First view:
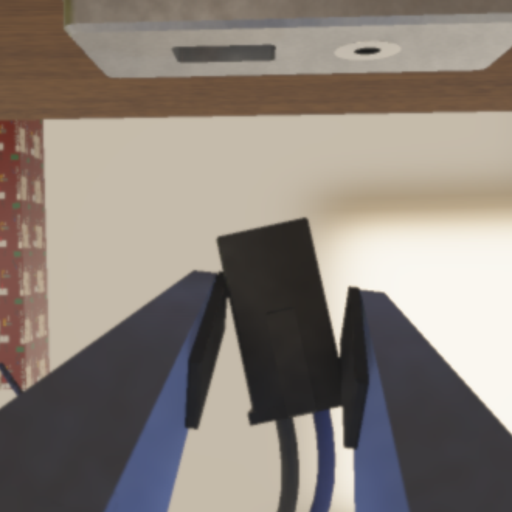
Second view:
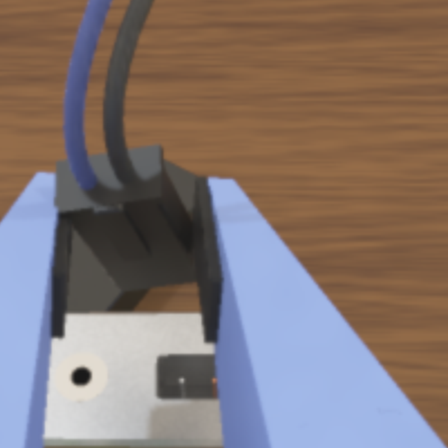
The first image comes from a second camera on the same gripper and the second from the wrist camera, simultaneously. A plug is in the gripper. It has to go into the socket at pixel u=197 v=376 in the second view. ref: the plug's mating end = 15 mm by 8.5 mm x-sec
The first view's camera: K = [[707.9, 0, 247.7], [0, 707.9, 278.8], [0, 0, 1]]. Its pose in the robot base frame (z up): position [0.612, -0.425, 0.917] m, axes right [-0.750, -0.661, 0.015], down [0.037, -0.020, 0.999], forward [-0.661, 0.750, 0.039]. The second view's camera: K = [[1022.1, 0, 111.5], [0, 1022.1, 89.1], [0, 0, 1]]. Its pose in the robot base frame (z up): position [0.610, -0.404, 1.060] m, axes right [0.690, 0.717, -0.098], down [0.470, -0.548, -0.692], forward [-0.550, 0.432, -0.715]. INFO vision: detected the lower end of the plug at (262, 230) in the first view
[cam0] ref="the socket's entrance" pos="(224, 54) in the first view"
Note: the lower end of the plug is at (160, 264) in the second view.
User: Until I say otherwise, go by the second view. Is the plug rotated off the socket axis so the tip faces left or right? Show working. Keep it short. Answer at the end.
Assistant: Tip at (160, 264)
20 mm back along its center line: (126, 209)
If it were straight, that would be at (152, 192)
The difference has a component of 26.9 px left
At about 6.39 px/mm, that's 26.9 / 6.39 = 4.2 mm
Its back end leans asin(4.2 / 20) = 12° that way, so its tip points right
=> right

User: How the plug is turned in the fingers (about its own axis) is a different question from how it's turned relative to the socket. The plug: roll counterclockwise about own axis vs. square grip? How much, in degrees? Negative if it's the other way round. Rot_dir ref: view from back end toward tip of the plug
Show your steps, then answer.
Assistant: Across its tip, its midline runs from (118, 270) to (203, 258)
Square in the fingers, that would run from (118, 269) to (203, 259)
So it's rolled about 1° counterclockwise
=> 1

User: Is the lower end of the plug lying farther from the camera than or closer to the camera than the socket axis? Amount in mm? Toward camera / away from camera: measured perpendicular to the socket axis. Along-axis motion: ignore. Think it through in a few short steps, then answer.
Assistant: The second view: tip at (160, 264), socket at (197, 376)
The first view: tip at (262, 230), socket at (224, 54)
Let g be the gap along the axis, d the offset away from the second view's camera, and s the offset to the right in the second view
s ≈ -4.7 mm
In the second view it looks 18.7 mm out along the axis: 0.47 g + 0.88 d + 0.02 s = 18.7
In the first view it looks 27.6 mm out along the axis: 0.96 g + 0.26 d + 0.04 s = 27.6
Solving: g = 27.1 mm, d = 6.9 mm
=> 6.9 mm farther

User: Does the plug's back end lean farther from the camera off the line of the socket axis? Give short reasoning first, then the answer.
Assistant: Tip at (160, 264)
20 mm back along its center line: (126, 209)
If it were straight, that would be at (152, 192)
The difference has a component of 13.0 px closer to the camera
At about 5.07 px/mm, that's 13.0 / 5.07 = 2.6 mm
Its back end leans asin(2.6 / 20) = 7° that way, so its tip points farther from the camera
=> no

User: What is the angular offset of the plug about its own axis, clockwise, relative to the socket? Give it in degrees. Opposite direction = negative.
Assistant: -1

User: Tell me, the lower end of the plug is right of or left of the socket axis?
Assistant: left

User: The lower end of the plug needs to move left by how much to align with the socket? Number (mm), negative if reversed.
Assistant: -4.7
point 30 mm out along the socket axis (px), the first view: (227, 249)
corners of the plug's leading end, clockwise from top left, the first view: (215, 236), (307, 216), (306, 225), (220, 244)
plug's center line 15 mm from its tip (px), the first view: (282, 320)
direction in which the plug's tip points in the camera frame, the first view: [-0.21, -0.97, 0.11]
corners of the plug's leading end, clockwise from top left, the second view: (118, 248), (202, 236), (204, 282), (118, 293)
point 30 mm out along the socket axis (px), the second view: (190, 286)
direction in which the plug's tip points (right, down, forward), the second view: [0.30, 0.56, 0.77]
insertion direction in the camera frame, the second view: [0.10, 0.69, 0.71]
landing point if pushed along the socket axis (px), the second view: (169, 345)
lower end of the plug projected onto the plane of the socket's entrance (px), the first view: (260, 64)
